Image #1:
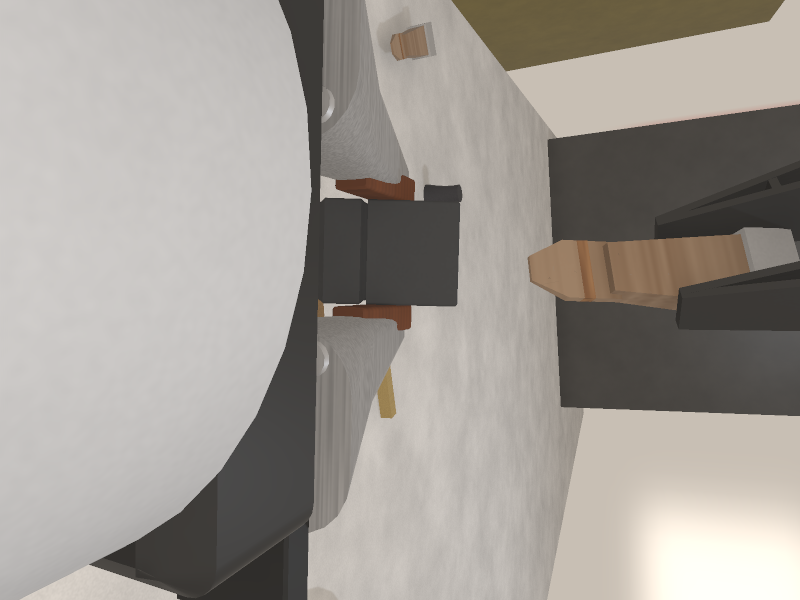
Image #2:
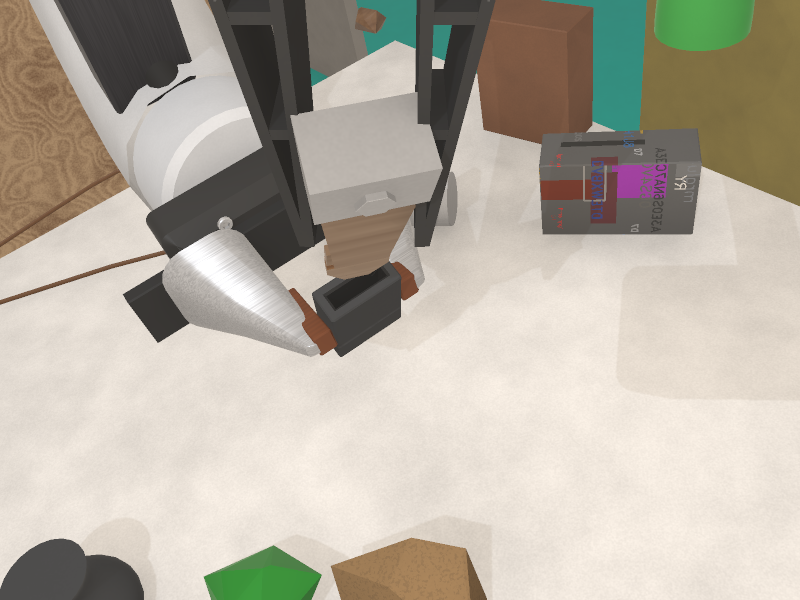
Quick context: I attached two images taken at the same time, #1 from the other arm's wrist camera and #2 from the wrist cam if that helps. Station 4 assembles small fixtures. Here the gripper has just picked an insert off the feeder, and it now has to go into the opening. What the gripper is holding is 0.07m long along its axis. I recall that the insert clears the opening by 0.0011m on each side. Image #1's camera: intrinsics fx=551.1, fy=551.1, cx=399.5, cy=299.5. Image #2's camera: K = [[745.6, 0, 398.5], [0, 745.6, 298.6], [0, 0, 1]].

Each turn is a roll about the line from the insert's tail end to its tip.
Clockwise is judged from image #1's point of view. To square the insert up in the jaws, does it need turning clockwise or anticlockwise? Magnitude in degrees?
anticlockwise, 14.5°
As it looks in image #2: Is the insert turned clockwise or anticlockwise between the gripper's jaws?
anticlockwise
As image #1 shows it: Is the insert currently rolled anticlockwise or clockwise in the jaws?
clockwise
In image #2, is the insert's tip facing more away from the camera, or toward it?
away
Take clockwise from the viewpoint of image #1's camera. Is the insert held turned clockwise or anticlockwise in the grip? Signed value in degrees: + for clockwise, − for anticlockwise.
14.5
